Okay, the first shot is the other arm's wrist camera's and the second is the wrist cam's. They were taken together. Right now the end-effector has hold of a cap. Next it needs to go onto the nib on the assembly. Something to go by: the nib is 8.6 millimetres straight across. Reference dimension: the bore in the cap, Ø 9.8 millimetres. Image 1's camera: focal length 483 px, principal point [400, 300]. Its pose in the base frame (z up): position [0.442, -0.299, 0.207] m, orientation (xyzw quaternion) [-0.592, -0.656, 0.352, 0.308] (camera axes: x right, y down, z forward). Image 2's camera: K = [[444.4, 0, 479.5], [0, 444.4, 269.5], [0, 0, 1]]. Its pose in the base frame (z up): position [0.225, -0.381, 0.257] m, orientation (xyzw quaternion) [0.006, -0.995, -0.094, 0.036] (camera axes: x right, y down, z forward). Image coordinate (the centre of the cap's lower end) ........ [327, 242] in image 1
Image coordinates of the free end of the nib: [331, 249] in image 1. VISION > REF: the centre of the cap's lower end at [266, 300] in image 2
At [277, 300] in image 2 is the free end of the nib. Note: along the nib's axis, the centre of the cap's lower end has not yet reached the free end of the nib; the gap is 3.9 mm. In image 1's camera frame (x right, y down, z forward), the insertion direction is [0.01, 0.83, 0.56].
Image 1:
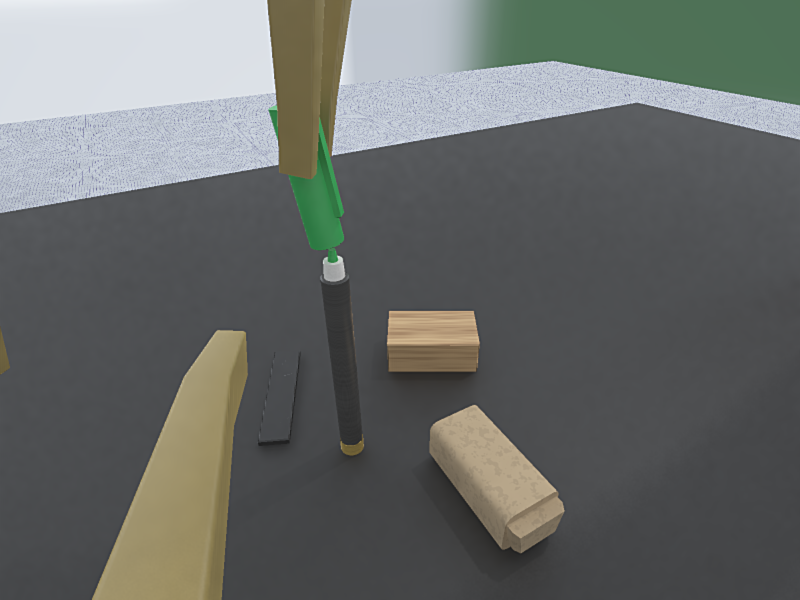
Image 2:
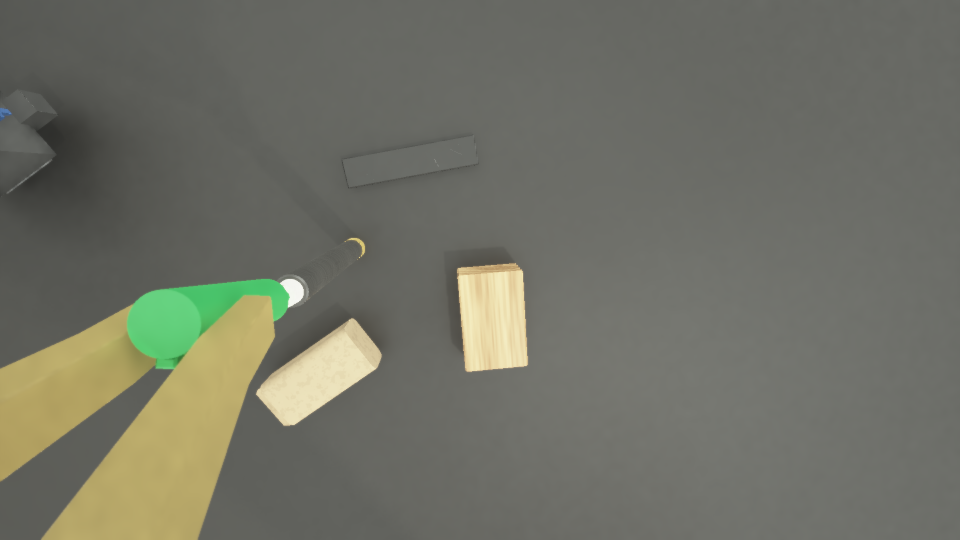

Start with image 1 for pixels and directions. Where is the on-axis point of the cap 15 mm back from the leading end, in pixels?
[316, 205]
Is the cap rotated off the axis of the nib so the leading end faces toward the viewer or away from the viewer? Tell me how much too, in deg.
4 degrees toward
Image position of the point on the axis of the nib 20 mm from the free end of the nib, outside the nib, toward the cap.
[326, 201]
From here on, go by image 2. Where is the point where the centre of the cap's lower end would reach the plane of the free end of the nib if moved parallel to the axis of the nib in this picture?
[271, 297]
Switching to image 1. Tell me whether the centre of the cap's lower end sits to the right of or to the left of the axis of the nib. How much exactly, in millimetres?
1.4 mm left
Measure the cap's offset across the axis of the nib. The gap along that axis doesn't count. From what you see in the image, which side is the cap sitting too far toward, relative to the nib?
The left
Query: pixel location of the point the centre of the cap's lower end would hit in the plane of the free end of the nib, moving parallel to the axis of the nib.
[328, 251]
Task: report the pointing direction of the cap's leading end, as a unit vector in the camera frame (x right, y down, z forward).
[0.18, 0.83, 0.52]
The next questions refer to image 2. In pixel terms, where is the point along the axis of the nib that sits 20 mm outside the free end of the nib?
[249, 319]
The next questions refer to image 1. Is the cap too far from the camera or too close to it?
Too close to the camera, by 1.4 mm.
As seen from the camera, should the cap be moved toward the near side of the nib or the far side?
far
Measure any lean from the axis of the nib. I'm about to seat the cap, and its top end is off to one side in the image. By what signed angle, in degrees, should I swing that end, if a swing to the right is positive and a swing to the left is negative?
9°
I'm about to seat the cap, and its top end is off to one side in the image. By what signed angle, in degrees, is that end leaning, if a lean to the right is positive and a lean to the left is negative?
-9°
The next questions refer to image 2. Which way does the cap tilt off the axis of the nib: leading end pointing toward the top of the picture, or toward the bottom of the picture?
down
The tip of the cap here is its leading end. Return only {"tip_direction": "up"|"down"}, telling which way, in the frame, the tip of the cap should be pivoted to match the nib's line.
{"tip_direction": "up"}
